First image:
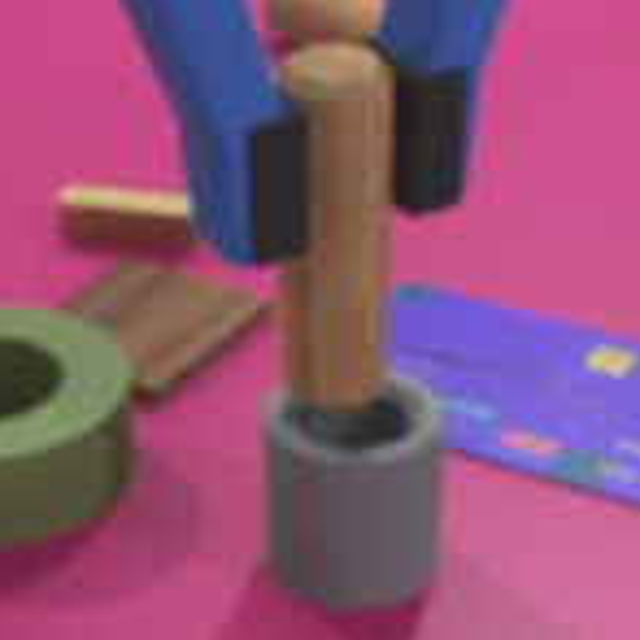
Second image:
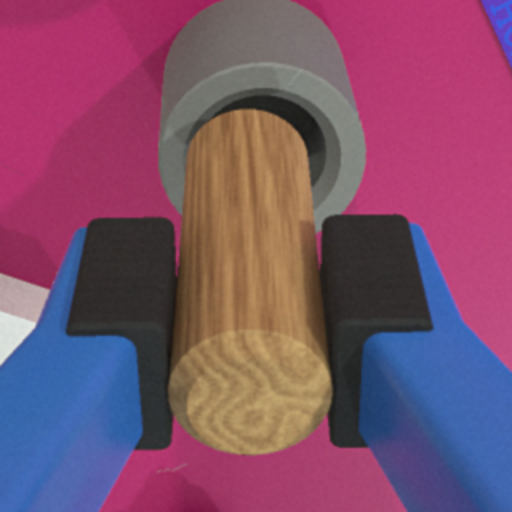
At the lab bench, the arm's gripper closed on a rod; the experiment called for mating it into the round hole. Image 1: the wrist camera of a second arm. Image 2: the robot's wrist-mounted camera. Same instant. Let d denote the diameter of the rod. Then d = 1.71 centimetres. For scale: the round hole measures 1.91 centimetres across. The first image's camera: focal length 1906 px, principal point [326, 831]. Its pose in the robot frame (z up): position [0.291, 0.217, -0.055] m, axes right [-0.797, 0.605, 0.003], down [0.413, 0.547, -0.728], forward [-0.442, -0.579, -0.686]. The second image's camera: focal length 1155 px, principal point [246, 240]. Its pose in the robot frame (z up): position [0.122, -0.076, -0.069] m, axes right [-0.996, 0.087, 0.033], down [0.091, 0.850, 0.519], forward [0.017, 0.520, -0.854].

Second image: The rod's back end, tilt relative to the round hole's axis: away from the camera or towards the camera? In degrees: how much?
Away, 1°

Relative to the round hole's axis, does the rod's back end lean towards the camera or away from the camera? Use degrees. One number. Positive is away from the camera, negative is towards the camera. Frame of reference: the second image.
1

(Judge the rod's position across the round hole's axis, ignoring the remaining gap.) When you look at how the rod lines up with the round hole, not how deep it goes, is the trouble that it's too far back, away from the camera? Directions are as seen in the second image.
No

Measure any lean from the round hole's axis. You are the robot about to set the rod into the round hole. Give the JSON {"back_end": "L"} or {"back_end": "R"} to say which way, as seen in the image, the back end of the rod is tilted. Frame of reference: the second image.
{"back_end": "L"}

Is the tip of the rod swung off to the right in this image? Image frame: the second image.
Yes.
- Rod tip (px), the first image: [333, 388]
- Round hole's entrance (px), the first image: [353, 411]
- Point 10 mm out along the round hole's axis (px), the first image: [354, 356]
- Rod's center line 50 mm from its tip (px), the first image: [332, 85]
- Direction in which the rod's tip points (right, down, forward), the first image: [0.01, 0.70, 0.71]
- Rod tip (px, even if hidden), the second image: [247, 157]
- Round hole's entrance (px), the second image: [262, 160]
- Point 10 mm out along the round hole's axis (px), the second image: [265, 194]
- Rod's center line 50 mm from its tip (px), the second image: [250, 385]
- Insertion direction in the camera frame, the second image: [-0.03, -0.52, 0.85]
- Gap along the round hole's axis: 3.7 mm
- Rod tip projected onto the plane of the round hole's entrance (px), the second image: [246, 145]
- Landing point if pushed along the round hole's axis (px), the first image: [333, 408]

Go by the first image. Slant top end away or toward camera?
away

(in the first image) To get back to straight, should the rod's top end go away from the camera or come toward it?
Away
